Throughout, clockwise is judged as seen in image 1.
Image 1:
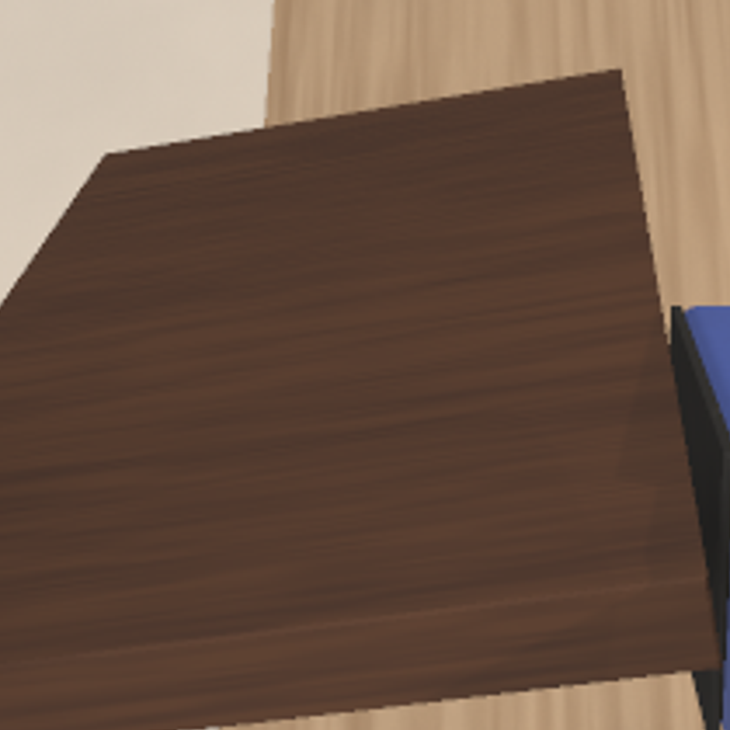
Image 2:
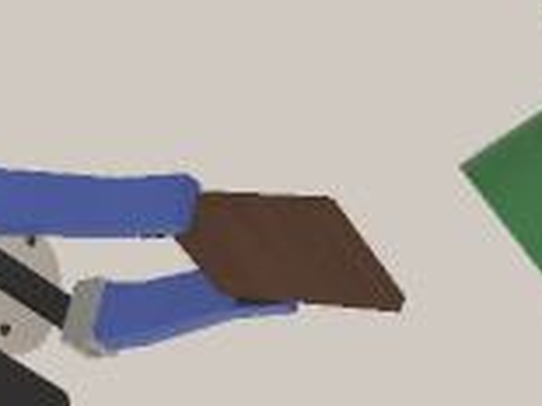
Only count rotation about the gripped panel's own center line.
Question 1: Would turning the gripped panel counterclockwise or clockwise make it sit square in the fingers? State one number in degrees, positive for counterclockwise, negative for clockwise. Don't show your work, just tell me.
-11
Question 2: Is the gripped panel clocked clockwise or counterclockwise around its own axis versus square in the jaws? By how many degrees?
Counterclockwise, 11 degrees
